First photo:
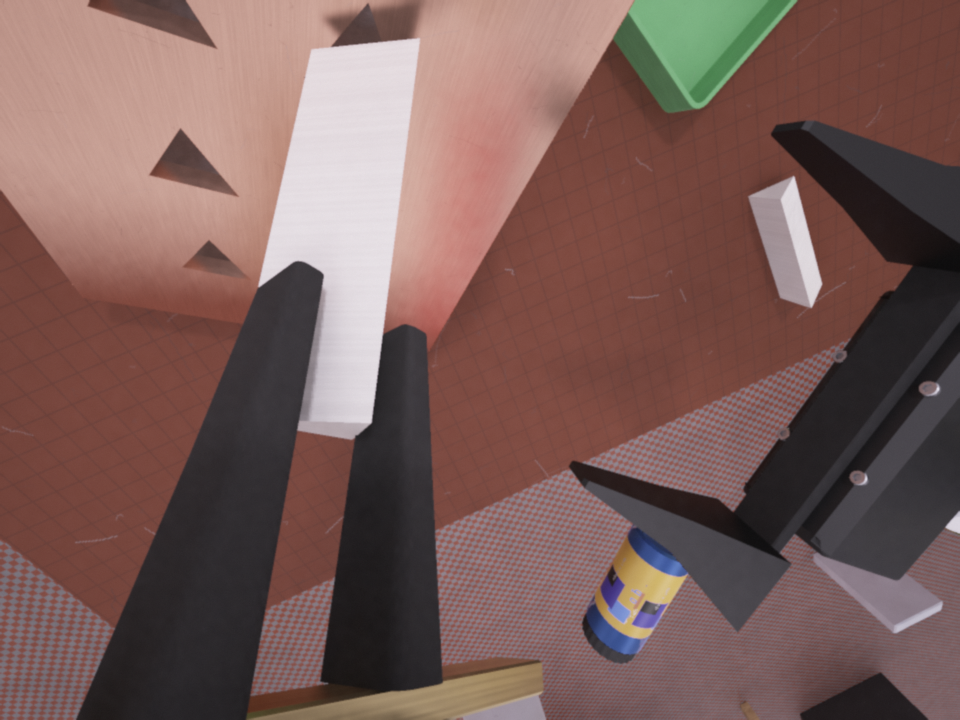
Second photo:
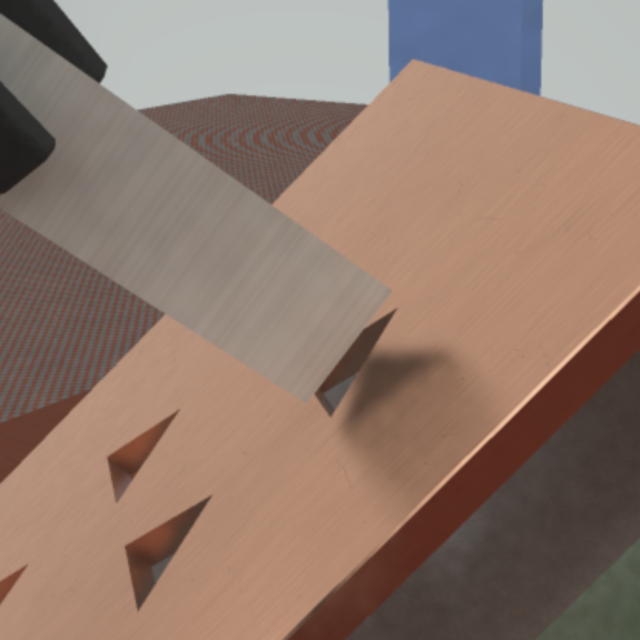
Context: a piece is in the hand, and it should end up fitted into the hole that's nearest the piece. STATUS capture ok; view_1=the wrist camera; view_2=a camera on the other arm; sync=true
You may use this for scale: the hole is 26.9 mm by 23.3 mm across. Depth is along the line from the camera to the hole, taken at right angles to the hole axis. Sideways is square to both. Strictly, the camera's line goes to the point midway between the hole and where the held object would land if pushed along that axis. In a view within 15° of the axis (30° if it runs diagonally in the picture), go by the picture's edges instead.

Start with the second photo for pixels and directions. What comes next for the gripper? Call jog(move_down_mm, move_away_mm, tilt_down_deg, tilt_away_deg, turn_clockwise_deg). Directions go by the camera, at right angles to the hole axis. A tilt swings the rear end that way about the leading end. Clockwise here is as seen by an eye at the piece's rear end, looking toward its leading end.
jog(3.9, 4.4, -9, 0, -32)
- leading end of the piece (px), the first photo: x=376, y=73
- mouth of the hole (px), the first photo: x=360, y=67
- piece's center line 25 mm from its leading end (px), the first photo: x=363, y=156
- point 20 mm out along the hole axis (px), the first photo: x=350, y=119
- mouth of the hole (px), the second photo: x=341, y=364
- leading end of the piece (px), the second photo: x=339, y=334
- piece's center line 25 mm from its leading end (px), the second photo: x=232, y=262
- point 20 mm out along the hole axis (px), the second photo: x=270, y=297
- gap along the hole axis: 6.6 mm
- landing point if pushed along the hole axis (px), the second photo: x=362, y=356
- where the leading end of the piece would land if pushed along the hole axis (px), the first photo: x=379, y=57
